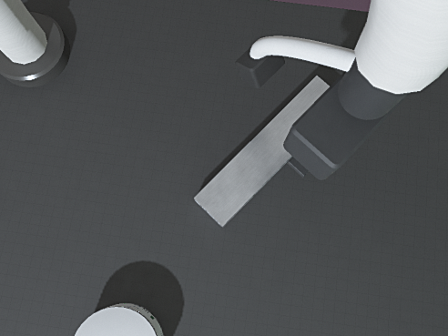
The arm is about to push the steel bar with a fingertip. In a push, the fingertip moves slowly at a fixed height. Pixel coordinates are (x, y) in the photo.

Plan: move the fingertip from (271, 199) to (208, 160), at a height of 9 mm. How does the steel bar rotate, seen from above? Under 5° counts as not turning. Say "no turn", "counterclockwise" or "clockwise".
clockwise
